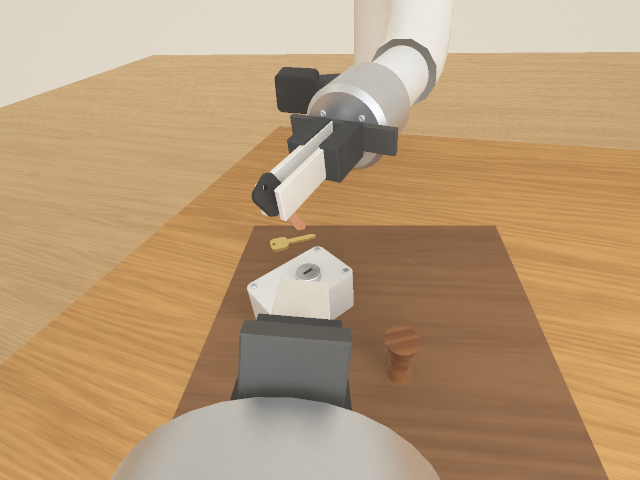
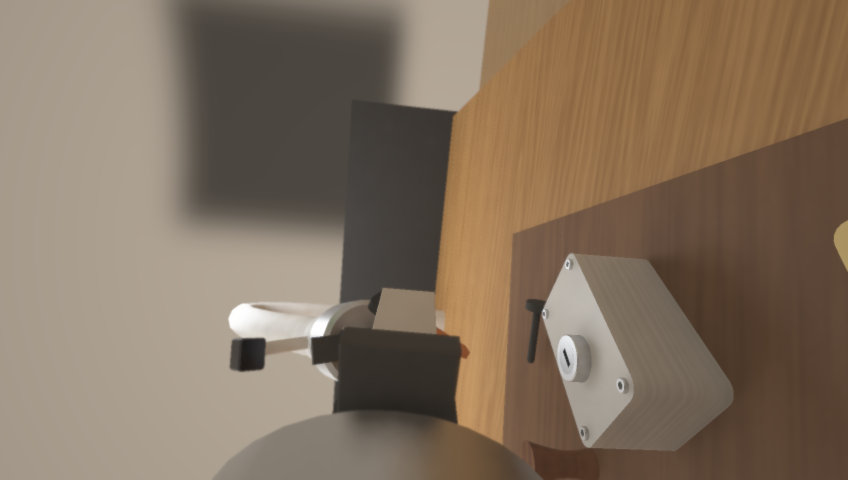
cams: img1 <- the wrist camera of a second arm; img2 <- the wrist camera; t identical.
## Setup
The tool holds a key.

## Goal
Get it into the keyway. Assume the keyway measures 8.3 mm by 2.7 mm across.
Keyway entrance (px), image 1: (307, 271)
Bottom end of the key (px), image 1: (304, 227)
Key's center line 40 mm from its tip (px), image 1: (267, 191)
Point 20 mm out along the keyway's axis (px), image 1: (305, 251)
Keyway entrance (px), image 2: (566, 357)
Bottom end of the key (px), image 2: (468, 355)
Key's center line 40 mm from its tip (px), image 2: (391, 305)
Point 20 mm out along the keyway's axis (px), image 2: (522, 355)
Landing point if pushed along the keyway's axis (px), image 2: (564, 361)
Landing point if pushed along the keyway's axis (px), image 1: (309, 272)
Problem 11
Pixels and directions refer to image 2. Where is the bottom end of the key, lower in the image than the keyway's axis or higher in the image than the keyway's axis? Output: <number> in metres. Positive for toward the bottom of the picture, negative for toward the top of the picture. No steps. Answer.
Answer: +0.001
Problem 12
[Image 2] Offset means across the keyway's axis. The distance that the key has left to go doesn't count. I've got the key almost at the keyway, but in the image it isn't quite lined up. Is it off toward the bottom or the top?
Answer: bottom
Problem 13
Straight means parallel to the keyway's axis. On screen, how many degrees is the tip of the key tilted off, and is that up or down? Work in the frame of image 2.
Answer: 30°, down
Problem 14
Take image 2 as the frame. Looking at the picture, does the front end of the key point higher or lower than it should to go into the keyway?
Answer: lower
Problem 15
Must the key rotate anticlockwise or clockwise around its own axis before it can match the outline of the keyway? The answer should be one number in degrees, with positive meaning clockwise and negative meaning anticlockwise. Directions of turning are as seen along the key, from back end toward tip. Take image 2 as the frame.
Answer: +22
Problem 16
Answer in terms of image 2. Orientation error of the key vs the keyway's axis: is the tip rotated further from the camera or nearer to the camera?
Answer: Nearer
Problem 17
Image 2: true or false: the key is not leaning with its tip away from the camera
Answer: true
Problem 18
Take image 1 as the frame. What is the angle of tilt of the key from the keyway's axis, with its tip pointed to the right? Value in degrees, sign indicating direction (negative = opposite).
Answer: +30
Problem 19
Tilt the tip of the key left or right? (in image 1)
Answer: Left
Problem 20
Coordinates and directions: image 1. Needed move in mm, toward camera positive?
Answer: -2 mm
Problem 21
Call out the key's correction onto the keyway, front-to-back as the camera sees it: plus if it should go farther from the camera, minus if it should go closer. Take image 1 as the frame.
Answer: +2 mm
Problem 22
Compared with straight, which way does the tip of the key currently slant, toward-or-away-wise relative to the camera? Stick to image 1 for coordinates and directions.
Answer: Away from the camera
